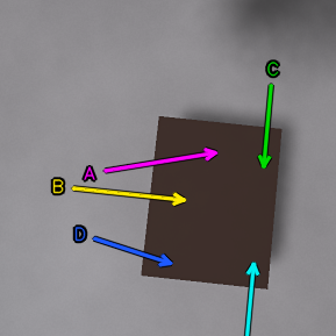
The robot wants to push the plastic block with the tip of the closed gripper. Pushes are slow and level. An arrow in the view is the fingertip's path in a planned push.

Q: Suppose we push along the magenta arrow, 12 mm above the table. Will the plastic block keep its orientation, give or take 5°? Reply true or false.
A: false
